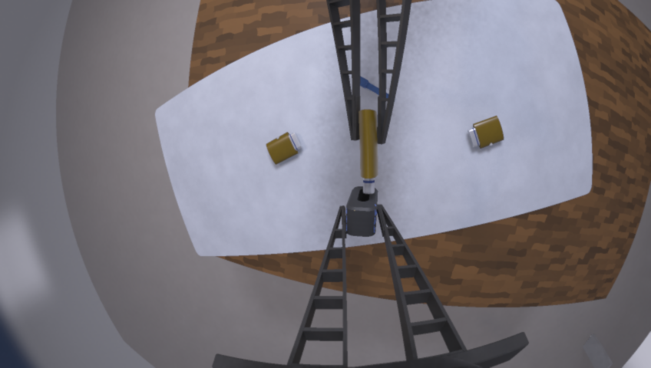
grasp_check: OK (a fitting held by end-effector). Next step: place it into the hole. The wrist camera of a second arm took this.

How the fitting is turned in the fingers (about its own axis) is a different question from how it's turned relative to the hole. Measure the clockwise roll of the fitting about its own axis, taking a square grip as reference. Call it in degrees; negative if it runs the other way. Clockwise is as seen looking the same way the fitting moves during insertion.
-25
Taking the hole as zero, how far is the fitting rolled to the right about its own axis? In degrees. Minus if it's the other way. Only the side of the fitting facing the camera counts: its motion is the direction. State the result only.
+1
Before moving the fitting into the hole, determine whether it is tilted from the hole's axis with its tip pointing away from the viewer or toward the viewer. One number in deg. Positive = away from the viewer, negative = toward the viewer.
-6
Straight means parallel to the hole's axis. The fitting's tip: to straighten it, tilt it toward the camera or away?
Away, by 6°.
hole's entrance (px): (364, 194)
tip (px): (369, 189)
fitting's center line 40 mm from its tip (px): (368, 118)
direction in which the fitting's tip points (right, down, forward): [0.04, 0.98, 0.18]
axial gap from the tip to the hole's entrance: 3.6 mm
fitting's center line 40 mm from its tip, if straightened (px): (370, 118)
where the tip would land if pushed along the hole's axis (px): (369, 195)
